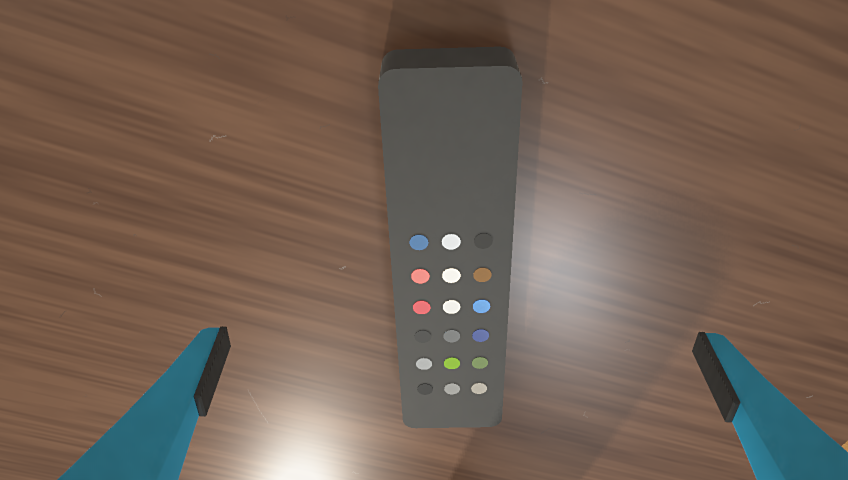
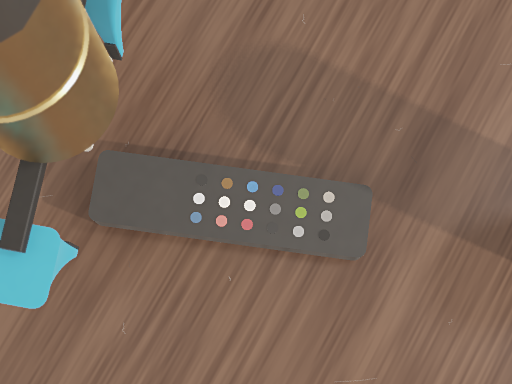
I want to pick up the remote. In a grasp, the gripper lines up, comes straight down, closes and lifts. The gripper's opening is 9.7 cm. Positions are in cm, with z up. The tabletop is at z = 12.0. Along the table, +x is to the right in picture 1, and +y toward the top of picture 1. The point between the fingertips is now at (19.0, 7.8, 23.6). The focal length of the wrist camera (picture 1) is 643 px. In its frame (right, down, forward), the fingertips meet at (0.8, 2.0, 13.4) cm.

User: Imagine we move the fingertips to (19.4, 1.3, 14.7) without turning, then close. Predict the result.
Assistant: The fingers miss it, and close on air.

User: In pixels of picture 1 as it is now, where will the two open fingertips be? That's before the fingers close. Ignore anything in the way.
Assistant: (327, 298) and (582, 301)

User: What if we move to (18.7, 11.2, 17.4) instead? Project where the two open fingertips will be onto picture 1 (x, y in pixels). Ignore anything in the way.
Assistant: (254, 70) and (631, 75)

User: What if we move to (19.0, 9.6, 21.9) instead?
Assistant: (235, 216) and (687, 222)
